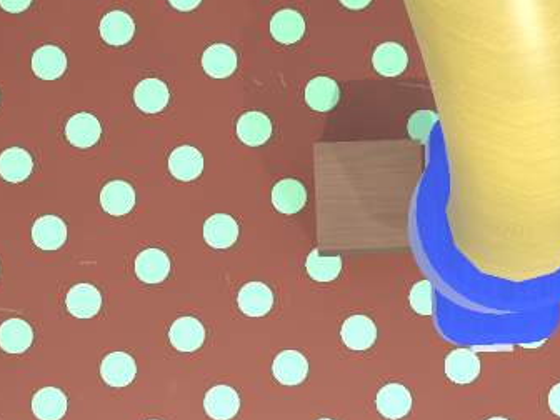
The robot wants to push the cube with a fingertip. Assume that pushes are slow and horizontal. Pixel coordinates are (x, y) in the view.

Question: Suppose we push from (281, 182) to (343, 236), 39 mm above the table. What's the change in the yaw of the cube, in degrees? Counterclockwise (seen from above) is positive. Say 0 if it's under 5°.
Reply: 25
